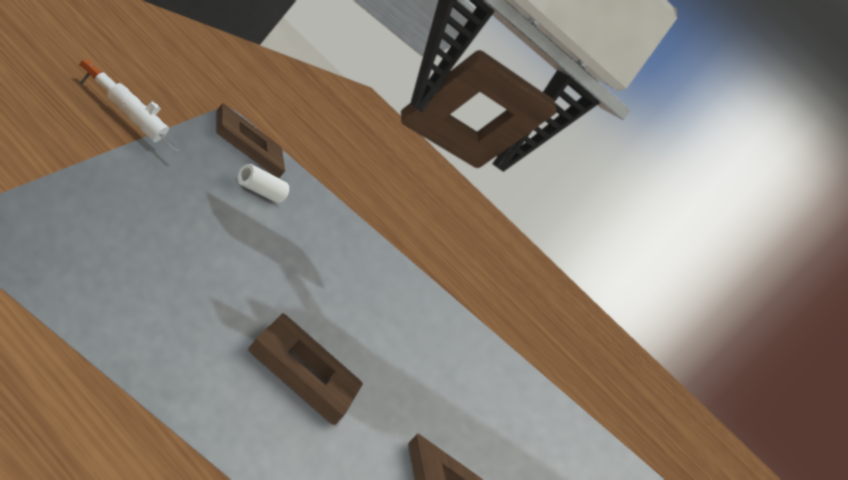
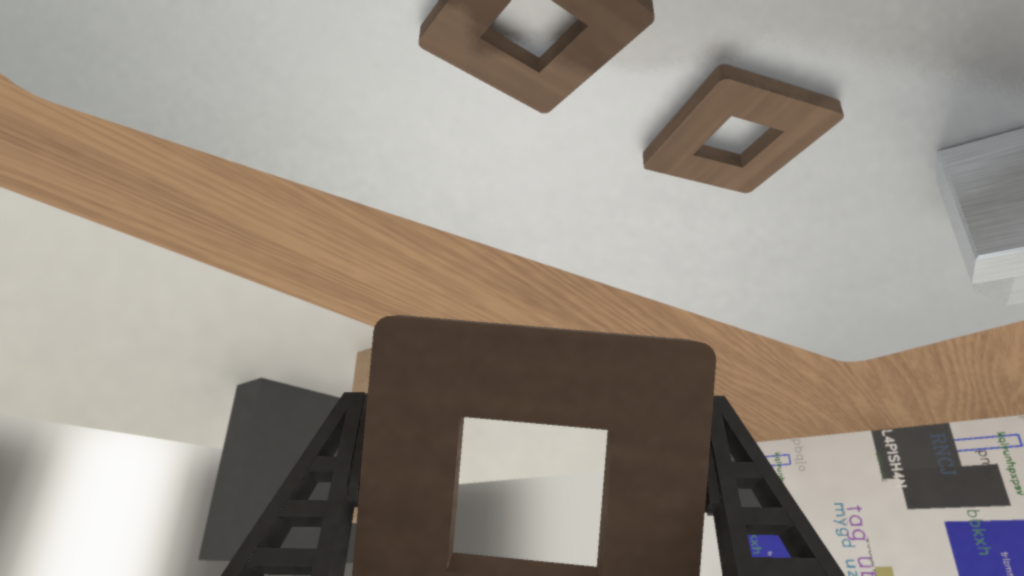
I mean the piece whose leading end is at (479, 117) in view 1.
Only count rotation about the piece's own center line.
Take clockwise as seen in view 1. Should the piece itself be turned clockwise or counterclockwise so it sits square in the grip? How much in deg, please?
5° clockwise
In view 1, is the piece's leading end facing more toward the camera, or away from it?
Toward
